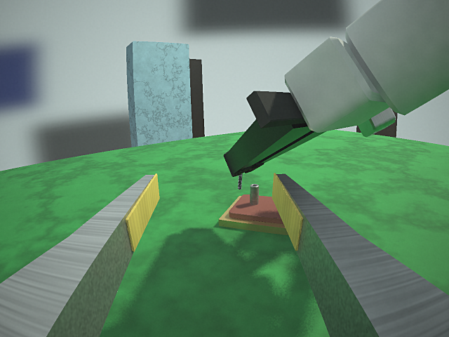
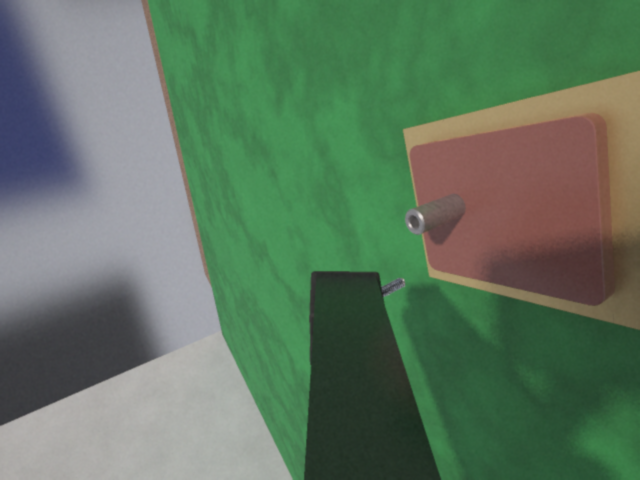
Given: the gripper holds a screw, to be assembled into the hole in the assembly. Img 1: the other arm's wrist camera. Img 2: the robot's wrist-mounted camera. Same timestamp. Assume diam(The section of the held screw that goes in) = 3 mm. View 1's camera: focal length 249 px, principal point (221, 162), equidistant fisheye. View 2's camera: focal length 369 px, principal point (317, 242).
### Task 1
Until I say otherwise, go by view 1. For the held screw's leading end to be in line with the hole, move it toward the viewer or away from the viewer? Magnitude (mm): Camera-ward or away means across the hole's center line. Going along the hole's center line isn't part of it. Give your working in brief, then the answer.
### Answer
View 1: tip at (239, 189), hole at (254, 185)
View 2: tip at (401, 282), hole at (413, 222)
Let g be the gap along the axis, d the offset away from view 1's camera, and s the offset to the right in view 1
s ≈ -11.7 mm
In view 1 it looks -2.9 mm out along the axis: 0.94 g + 0.33 d + 0.01 s = -2.9
In view 2 it looks 15.1 mm across the axis (down is positive): -1.0 d + 0.03 s = 15.1
Solving: g = 2.5 mm, d = -15.5 mm
Answer: away, 15.5 mm
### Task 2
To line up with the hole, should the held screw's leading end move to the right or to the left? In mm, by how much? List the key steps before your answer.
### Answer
Tip at (239, 189), hole at (254, 185)
Gap along the axis ≈ 2.5 mm
Pushed straight in, it lands at (239, 192)
Its miss has a component of 14.8 px to the left
Scale that way ≈ 1.27 px/mm
Offset = 14.8 / 1.27 = 11.7 mm
Answer: right, 11.7 mm
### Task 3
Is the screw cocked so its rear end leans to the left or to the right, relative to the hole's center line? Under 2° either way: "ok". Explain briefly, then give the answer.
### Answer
Tip at (239, 189)
10 mm back along its center line: (240, 176)
If it were straight, that would be at (239, 176)
The difference has a component of 1.0 px to the right
At about 1.34 px/mm, that's 1.0 / 1.34 = 0.7 mm
Its rear end leans asin(0.7 / 10) = 4° that way, so its tip points to the left
Answer: right
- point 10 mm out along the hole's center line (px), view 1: (254, 173)
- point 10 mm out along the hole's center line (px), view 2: (384, 233)
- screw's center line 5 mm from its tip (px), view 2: (389, 288)
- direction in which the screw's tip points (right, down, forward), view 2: [0.82, -0.31, 0.48]
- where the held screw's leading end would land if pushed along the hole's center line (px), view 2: (408, 279)
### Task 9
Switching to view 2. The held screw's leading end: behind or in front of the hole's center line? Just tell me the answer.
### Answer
behind
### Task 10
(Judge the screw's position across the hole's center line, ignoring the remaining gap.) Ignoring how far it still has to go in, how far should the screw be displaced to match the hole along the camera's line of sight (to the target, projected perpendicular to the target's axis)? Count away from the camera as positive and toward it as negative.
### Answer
-13.4 mm
